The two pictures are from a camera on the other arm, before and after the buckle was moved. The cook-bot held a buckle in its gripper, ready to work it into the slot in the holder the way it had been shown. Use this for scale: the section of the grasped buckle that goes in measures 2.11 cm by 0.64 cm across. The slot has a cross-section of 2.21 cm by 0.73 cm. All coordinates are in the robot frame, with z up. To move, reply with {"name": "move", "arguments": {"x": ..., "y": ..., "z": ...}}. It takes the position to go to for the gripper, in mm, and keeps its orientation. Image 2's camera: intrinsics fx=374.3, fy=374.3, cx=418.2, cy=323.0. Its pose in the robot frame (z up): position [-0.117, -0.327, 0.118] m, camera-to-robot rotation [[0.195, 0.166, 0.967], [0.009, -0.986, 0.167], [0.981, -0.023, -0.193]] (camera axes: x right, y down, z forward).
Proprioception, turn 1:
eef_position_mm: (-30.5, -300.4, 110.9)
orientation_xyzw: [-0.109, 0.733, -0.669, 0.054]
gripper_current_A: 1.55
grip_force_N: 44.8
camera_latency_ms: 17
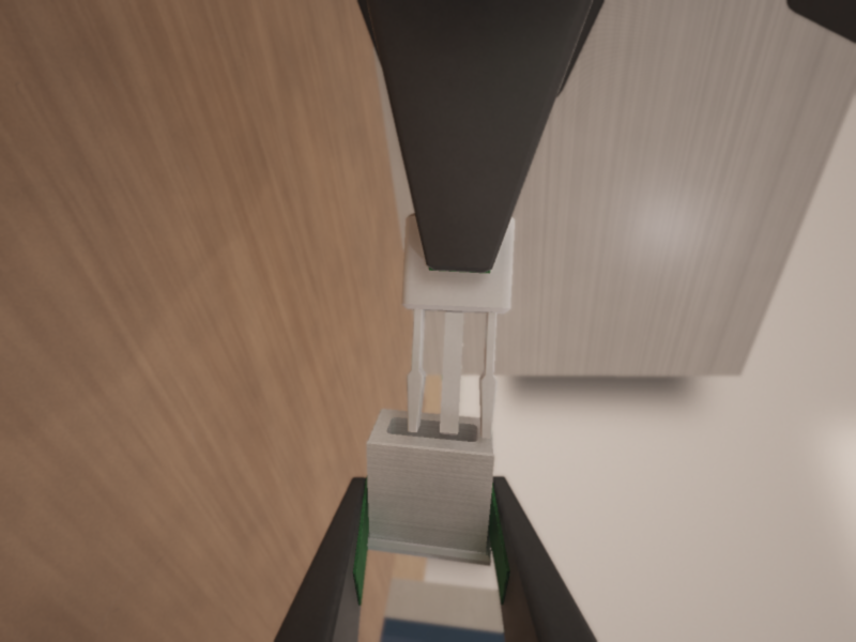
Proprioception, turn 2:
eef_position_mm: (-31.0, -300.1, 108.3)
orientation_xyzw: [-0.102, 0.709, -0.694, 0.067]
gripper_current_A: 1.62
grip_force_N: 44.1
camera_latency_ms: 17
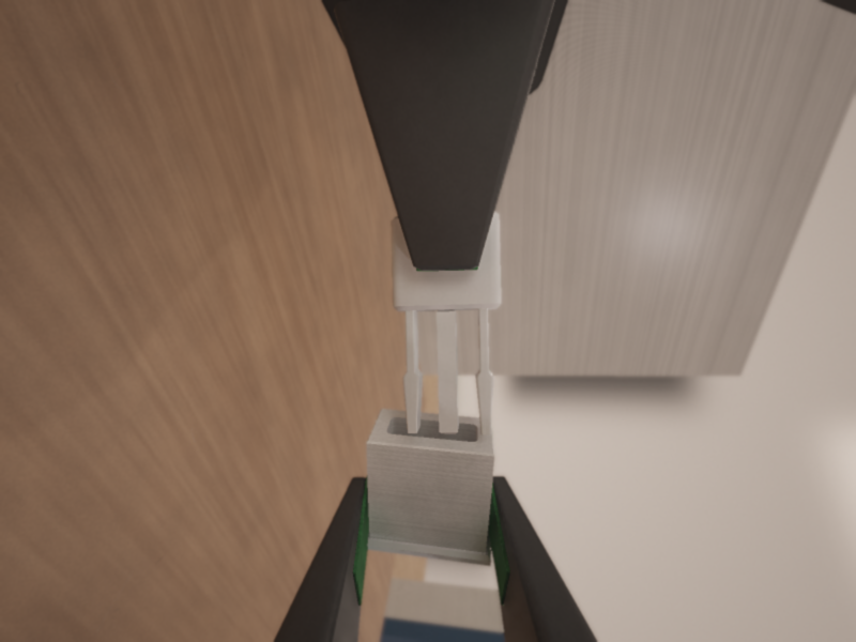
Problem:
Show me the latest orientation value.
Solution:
[-0.102, 0.709, -0.694, 0.067]
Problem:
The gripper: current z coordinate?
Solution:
108.3
